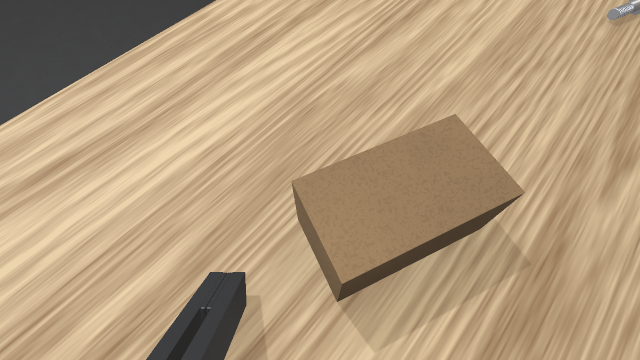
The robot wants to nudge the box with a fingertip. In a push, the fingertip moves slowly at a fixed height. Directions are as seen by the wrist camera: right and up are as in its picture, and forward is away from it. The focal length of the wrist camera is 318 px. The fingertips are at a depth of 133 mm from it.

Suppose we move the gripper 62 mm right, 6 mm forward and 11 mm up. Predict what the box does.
It slides, and turns counterclockwise by about 15° (seen from above).
